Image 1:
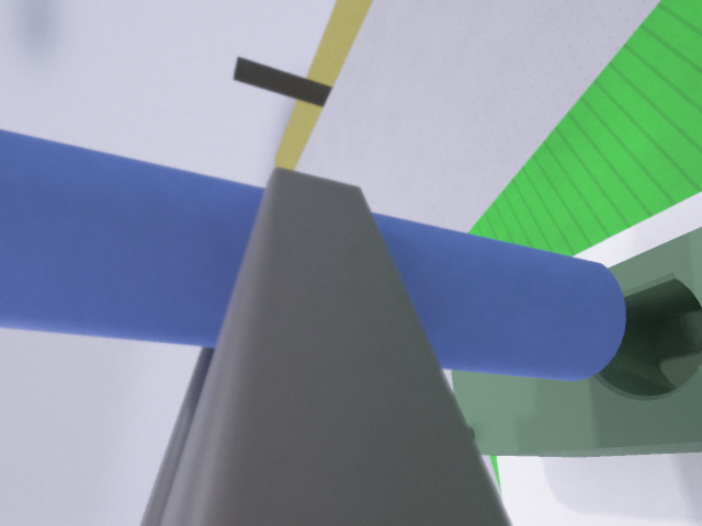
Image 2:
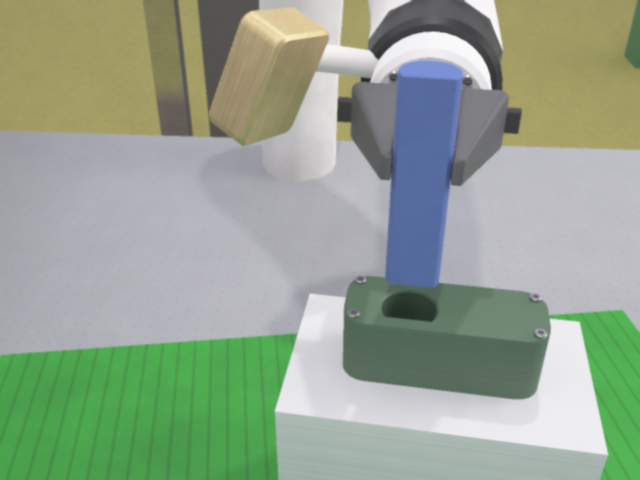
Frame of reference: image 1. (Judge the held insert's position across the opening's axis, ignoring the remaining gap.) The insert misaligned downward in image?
No

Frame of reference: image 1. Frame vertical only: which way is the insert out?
Toward the top

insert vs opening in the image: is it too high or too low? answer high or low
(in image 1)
high
